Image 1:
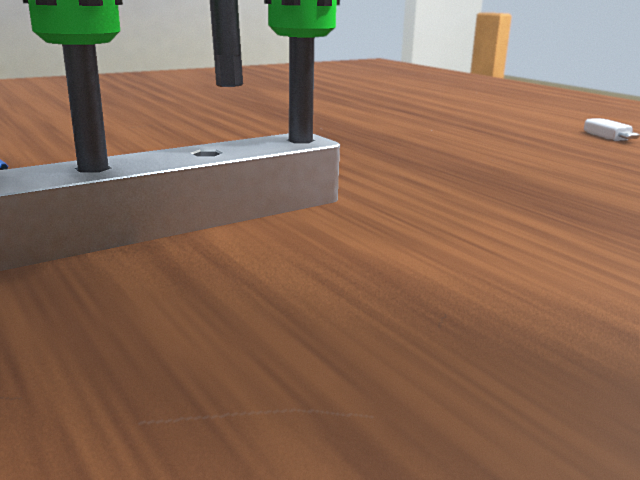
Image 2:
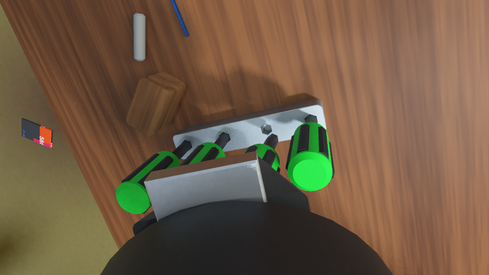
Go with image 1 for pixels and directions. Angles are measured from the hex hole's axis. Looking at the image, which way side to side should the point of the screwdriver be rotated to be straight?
Left
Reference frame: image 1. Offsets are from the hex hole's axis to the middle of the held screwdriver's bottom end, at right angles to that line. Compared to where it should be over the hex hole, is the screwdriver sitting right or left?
right
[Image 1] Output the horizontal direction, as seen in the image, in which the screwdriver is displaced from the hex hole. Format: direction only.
right
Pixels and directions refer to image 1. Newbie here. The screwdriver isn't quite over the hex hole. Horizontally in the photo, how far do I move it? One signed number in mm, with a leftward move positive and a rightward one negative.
+8 mm
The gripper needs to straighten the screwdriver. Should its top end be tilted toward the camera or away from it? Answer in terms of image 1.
toward
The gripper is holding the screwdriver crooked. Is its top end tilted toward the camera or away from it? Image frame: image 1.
away
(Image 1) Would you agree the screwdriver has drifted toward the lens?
No
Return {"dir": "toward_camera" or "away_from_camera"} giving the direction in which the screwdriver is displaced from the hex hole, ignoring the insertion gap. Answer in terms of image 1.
{"dir": "away_from_camera"}
